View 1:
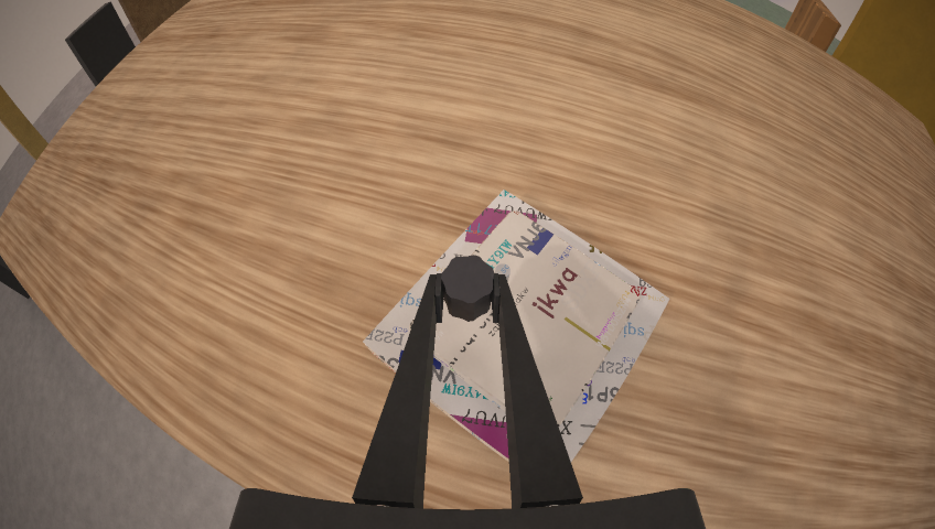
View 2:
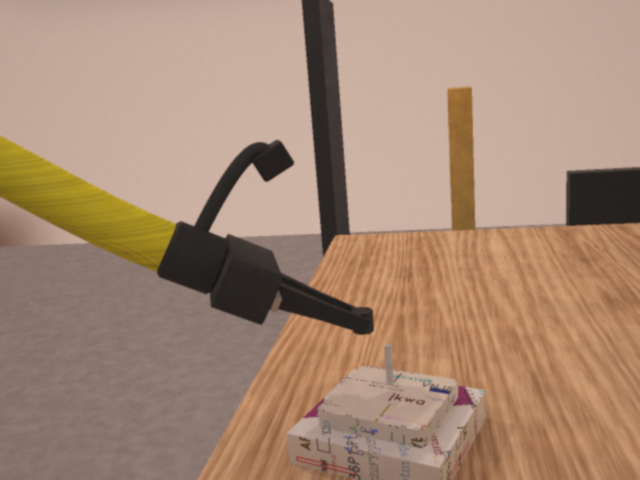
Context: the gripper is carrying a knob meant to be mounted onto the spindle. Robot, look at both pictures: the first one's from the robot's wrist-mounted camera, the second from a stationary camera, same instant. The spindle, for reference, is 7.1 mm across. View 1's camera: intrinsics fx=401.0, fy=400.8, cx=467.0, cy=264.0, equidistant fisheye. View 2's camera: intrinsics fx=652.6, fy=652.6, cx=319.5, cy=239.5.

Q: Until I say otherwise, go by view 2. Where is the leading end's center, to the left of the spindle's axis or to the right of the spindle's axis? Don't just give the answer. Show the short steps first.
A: Leading end at [363, 331], spindle at [387, 345]
Gap along the axis ≈ 11.0 mm
Pushed straight on, it lands at [364, 341]
Its miss has a component of 23.5 px to the left
Scale that way ≈ 1.07 px/mm
Offset = 23.5 / 1.07 = 22.0 mm
So: left

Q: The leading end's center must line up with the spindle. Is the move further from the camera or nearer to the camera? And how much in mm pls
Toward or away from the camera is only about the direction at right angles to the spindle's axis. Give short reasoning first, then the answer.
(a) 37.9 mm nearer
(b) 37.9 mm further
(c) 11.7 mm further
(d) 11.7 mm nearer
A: View 2: leading end at [363, 331], spindle at [387, 345]
View 1: leading end at [467, 299], spindle at [502, 270]
Let g be the gap along the axis, d the offset away from view 2's camera, and s the offset to the right in view 2
s ≈ -22.0 mm
In view 2 it looks 14.6 mm out along the axis: 0.92 g + 0.4 d + 0.01 s = 14.6
In view 1 it looks -12.4 mm across the axis (right is positive): -1.0 d + 0.03 s = -12.4
Solving: g = 11.0 mm, d = 11.7 mm
So: d

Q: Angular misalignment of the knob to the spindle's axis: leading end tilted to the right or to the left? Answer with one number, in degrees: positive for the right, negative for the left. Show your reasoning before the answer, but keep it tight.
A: Leading end at [363, 331]
20 mm back along its center line: [362, 311]
If it were straight, that would be at [362, 311]
The difference has a component of 0.1 px to the right
At about 1.07 px/mm, that's 0.1 / 1.07 = 0.1 mm
Its top leans asin(0.1 / 20) = 0° that way
So: 0
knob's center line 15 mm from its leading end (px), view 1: [468, 284]
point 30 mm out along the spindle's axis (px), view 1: [508, 237]
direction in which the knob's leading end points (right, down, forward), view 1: [-0.01, 0.46, 0.89]
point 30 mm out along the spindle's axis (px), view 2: [386, 315]
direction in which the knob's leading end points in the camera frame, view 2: [0.08, 0.97, 0.25]
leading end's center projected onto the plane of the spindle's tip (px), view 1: [467, 308]
